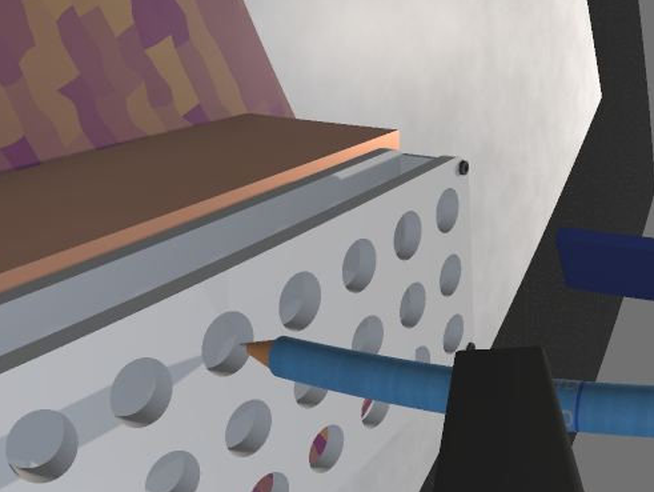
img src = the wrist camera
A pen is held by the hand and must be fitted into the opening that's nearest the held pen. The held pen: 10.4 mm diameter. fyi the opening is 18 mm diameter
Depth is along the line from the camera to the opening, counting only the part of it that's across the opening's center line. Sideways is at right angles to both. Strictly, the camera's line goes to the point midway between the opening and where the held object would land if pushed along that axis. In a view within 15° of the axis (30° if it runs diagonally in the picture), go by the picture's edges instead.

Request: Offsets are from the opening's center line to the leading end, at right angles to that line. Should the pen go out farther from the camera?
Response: No
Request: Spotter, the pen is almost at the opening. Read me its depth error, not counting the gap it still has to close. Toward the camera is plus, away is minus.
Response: -1 mm
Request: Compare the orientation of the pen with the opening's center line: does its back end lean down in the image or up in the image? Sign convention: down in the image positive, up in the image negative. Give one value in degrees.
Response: -7
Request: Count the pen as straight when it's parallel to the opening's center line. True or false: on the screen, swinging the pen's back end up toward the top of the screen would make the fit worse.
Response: True
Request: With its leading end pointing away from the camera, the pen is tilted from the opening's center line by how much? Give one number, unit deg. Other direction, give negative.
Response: -3
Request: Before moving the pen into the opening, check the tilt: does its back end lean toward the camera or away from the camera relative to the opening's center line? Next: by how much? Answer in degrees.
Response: Away, 3°
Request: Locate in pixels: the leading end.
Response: (240, 345)
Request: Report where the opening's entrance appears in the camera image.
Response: (228, 344)
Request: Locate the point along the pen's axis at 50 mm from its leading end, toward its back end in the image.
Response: (417, 385)
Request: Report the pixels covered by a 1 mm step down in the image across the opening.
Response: 3.8
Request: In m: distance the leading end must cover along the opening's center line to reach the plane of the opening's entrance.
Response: 0.003 m
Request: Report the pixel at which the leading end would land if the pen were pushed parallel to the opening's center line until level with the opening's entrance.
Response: (232, 341)
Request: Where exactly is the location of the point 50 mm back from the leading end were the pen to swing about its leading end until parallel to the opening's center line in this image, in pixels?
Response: (405, 411)
